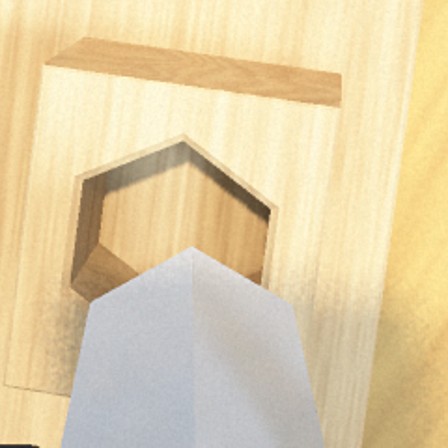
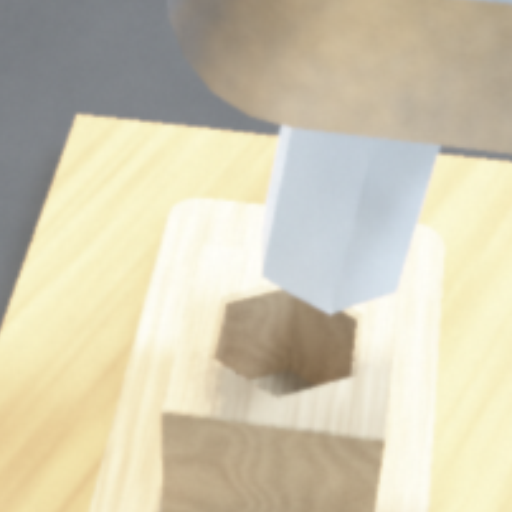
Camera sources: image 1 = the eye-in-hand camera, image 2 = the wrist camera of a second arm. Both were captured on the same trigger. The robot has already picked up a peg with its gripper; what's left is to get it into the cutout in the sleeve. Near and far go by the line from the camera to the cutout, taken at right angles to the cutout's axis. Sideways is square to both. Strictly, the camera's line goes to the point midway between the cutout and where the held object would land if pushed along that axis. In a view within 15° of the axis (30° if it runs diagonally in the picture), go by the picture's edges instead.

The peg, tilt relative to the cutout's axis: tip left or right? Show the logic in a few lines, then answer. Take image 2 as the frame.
Tip at [328, 257]
20 mm back along its center line: [351, 163]
If it were straight, that would be at [337, 161]
The difference has a component of 14.0 px right
At about 6.68 px/mm, that's 14.0 / 6.68 = 2.1 mm
Its back end leans asin(2.1 / 20) = 6° that way, so its tip points left
Answer: left
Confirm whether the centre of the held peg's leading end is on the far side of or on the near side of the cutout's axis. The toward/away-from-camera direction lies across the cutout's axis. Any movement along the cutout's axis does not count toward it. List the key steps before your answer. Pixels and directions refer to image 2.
Image 2: tip at [328, 257], cutout at [287, 335]
Image 1: tip at [190, 360], cutout at [168, 250]
Let g be the gap along the axis, d the offset away from image 2's camera, and s the offset to the right in image 2
s ≈ 5.7 mm
In image 2 it looks 12.8 mm out along the axis: 0.69 g + 0.72 d - 0.01 s = 12.8
In image 1 it looks 9.5 mm out along the axis: 0.27 g - 0.91 d - 0.32 s = 9.5
Solving: g = 24.1 mm, d = -5.3 mm
Answer: near side
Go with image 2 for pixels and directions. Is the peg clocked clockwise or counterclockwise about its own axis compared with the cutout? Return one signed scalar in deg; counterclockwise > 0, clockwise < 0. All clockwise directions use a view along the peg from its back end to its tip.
7
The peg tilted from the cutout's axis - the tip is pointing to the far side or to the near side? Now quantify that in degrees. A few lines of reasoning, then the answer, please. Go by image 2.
If it were straight, the peg would be seen about 47° from end-on
It's seen about 47° from end-on
Its back end leans 47 - 47 = 0°
Answer: 0°
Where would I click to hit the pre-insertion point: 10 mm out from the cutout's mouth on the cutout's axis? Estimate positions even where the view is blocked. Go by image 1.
[158, 272]
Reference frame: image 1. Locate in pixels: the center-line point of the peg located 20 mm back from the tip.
[191, 432]
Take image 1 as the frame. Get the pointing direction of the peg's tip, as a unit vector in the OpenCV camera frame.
[0.01, -0.06, 1.00]
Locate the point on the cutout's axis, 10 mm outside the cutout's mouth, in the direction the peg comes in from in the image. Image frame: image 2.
[290, 294]
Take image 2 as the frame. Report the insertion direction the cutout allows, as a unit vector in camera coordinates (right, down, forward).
[0.00, 0.73, 0.68]
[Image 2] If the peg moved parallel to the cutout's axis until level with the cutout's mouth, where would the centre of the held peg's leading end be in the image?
[318, 360]
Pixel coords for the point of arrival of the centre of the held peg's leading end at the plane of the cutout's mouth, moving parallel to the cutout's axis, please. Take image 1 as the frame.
[210, 297]
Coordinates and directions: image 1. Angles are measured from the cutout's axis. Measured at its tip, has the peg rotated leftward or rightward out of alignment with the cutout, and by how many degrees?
Leftward, 6°
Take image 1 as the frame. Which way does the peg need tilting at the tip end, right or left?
Right
